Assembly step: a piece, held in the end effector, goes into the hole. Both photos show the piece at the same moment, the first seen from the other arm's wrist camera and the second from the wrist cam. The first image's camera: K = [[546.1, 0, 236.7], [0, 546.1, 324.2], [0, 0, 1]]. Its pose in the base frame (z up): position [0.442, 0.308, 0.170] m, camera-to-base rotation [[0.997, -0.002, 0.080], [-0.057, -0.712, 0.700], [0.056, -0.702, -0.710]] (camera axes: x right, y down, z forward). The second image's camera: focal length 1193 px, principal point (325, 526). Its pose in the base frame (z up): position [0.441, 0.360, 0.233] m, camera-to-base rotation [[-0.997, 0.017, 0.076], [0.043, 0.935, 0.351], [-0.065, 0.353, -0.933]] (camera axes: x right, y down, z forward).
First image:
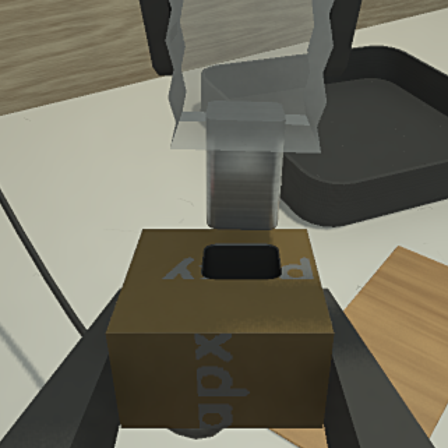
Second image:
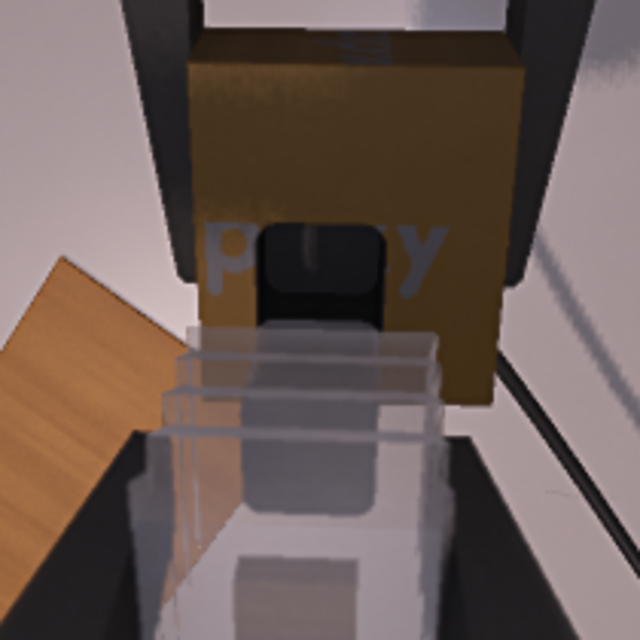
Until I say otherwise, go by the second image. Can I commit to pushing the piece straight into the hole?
No. Move the piece 7.4 mm to the near side. Then guide it straight in.
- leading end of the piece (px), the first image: (241, 215)
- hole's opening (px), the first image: (241, 260)
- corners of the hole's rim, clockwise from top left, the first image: (205, 244), (276, 244), (281, 278), (201, 278)
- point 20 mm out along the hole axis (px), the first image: (241, 138)
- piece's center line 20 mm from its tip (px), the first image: (246, 93)
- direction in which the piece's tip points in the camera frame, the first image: [-0.03, 0.82, 0.57]
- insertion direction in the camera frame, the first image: [0.00, 0.83, 0.55]
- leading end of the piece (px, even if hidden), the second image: (317, 374)
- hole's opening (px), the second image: (320, 287)
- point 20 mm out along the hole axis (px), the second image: (316, 372)
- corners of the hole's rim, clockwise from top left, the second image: (256, 224), (385, 226), (380, 346), (258, 344)
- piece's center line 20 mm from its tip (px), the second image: (307, 469)
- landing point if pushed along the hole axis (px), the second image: (318, 354)
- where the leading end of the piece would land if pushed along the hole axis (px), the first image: (241, 241)
